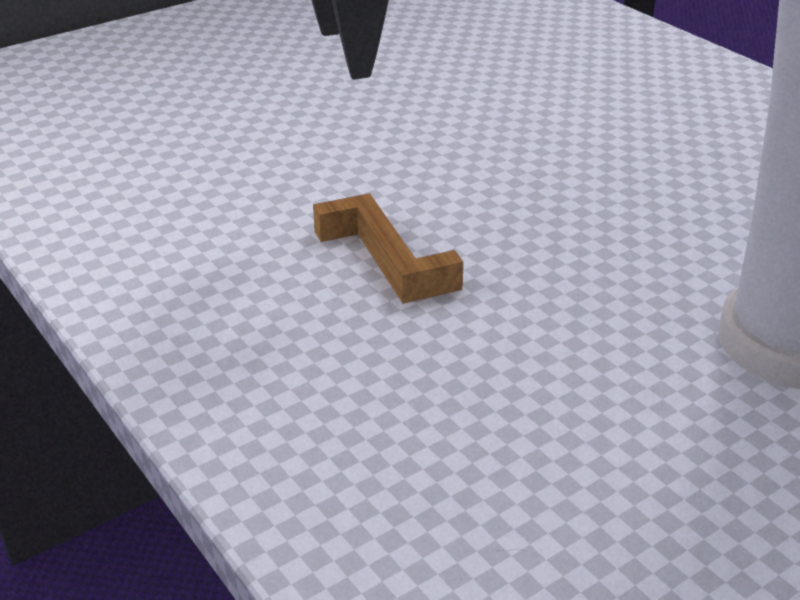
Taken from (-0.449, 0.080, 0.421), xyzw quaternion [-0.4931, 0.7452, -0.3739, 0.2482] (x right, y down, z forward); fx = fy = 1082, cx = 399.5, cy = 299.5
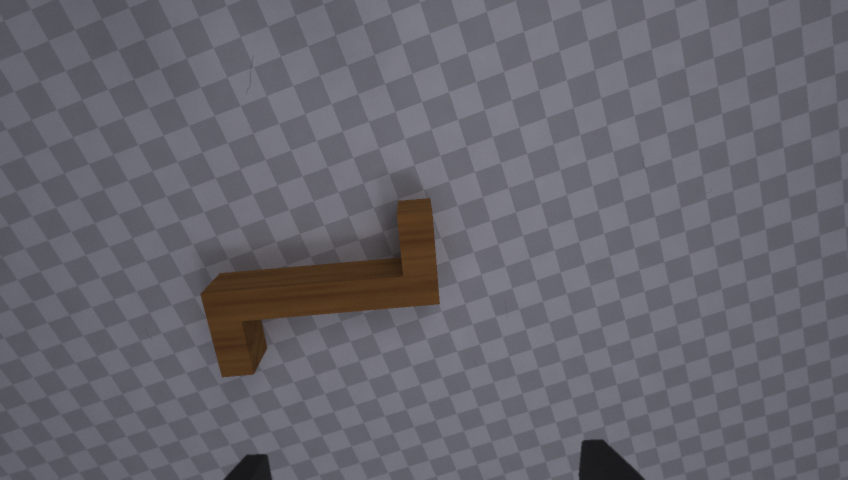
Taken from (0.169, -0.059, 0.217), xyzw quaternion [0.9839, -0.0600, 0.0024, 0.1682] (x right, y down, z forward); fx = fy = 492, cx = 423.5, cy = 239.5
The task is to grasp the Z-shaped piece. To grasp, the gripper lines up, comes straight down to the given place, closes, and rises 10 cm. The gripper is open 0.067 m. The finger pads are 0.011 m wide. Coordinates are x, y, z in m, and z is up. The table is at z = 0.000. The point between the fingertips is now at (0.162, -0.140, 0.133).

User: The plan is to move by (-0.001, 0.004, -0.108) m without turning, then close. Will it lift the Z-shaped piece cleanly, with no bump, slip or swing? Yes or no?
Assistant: No

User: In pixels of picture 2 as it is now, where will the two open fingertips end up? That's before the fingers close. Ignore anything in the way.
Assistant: (335, 264) and (494, 258)

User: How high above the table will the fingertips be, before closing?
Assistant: 0.026 m

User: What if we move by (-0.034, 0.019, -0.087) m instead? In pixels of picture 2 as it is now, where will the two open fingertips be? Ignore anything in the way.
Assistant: (232, 260) and (412, 253)

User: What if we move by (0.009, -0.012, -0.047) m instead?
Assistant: (348, 383) and (560, 374)
